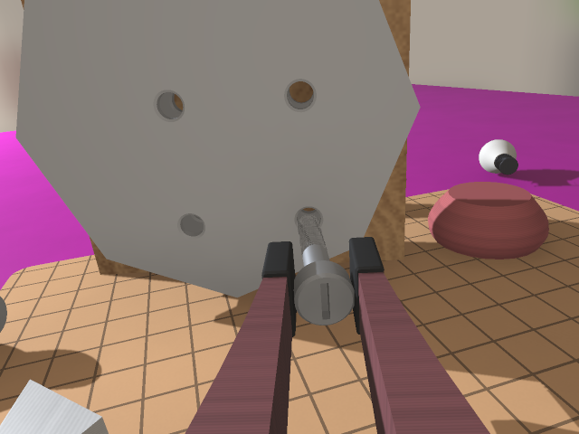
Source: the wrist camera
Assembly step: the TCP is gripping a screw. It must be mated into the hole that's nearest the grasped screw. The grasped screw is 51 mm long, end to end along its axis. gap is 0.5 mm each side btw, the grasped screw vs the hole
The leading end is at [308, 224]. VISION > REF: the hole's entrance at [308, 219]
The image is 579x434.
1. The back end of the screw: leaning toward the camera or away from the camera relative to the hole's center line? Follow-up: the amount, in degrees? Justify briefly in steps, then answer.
Leading end at [308, 224]
50 mm back along its center line: [325, 300]
If it were straight, that would be at [307, 303]
The difference has a component of 2.7 px toward the camera
At about 3.42 px/mm, that's 2.7 / 3.42 = 0.8 mm
Its back end leans asin(0.8 / 50) = 1° that way, so its leading end points away from the camera
Final answer: Toward, 1 deg
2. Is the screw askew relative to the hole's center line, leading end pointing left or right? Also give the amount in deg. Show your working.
Leading end at [308, 224]
50 mm back along its center line: [325, 300]
If it were straight, that would be at [307, 303]
The difference has a component of 17.5 px right
At about 4.05 px/mm, that's 17.5 / 4.05 = 4.3 mm
Its back end leans asin(4.3 / 50) = 5° that way, so its leading end points left
Final answer: Left, 5 deg
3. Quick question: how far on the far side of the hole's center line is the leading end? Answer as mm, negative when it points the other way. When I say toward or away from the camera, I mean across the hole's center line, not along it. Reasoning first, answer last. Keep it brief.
Leading end at [308, 224], hole at [308, 219]
Gap along the axis ≈ 5.8 mm
Pushed straight in, it lands at [308, 218]
Its miss has a component of 1.9 px toward the camera
Scale that way ≈ 2.47 px/mm
Offset = 1.9 / 2.47 = 0.8 mm
Final answer: -0.8
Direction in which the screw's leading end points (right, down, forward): [-0.04, -0.36, 0.93]
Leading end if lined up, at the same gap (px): [308, 226]
